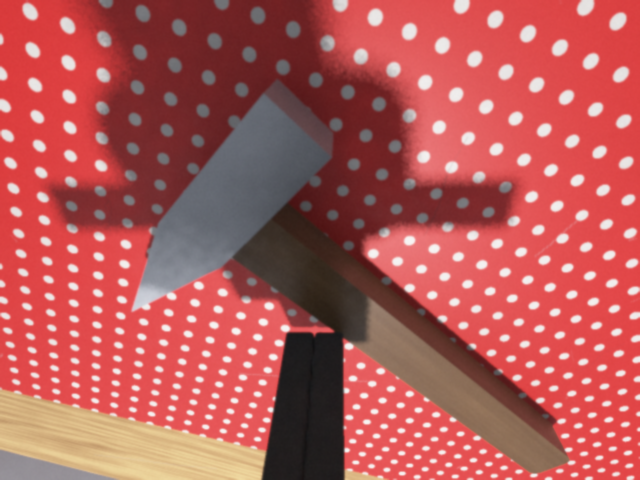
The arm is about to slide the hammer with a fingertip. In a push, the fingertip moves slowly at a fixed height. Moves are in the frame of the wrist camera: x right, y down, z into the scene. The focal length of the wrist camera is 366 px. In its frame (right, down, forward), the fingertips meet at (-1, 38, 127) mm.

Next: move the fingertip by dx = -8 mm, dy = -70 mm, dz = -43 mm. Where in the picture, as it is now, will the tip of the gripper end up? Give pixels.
(279, 100)

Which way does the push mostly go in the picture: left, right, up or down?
up

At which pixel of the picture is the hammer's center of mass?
(259, 224)

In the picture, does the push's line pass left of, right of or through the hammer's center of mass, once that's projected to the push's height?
Right of it

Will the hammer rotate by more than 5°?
Yes.
